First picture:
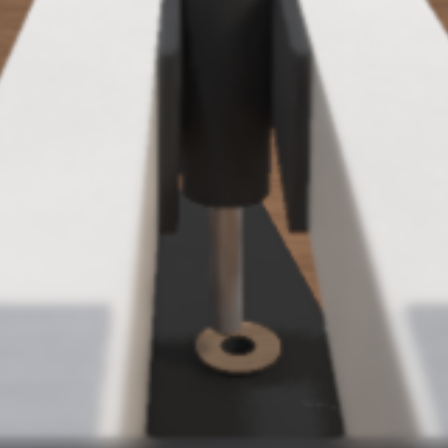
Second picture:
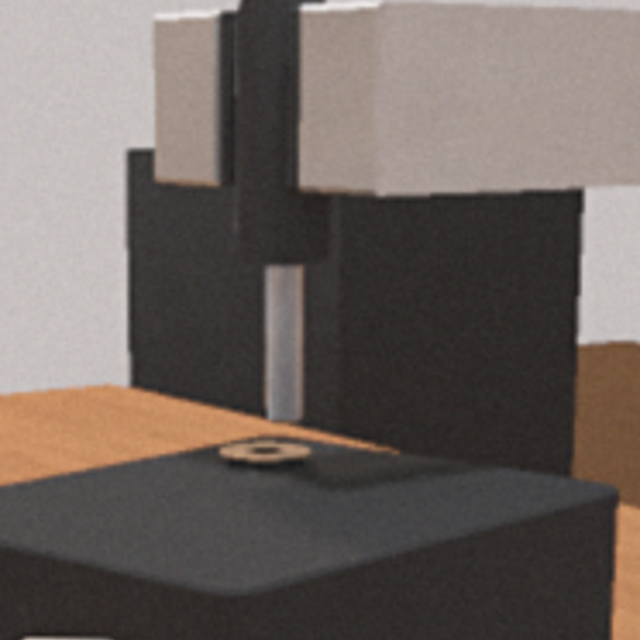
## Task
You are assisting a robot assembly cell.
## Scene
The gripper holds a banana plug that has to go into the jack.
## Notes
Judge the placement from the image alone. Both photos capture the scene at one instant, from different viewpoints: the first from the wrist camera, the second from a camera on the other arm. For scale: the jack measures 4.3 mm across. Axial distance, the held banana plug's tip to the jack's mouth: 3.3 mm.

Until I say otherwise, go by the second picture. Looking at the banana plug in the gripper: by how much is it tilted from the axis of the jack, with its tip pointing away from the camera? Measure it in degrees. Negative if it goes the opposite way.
0

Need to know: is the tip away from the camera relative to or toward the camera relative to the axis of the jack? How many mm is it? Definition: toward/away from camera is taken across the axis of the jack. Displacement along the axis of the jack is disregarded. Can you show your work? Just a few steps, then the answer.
The second picture: tip at (285, 422), jack at (265, 451)
The first picture: tip at (224, 328), jack at (238, 345)
Let g be the gap along the axis, d the offset away from the second picture's camera, and s the offset to the right in the second picture
s ≈ 2.3 mm
In the second picture it looks 3.2 mm out along the axis: 0.98 g + 0.18 d = 3.2
In the first picture it looks -1.6 mm across the axis (right is positive): 0.82 d - 0.57 s = -1.6
Solving: g = 3.3 mm, d = -0.4 mm
Final answer: 0.4 mm toward

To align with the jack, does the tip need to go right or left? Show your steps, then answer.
Tip at (285, 422), jack at (265, 451)
Gap along the axis ≈ 3.3 mm
Pushed straight in, it lands at (285, 451)
Its miss has a component of 20.3 px right
Scale that way ≈ 8.9 px/mm
Offset = 20.3 / 8.9 = 2.3 mm
Final answer: Left
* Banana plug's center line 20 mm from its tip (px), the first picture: (226, 172)
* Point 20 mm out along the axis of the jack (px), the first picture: (239, 193)
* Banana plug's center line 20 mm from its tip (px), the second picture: (284, 241)
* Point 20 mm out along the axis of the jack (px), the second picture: (265, 271)
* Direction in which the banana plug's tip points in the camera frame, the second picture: [0.01, 0.97, 0.26]
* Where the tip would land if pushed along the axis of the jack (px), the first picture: (224, 353)
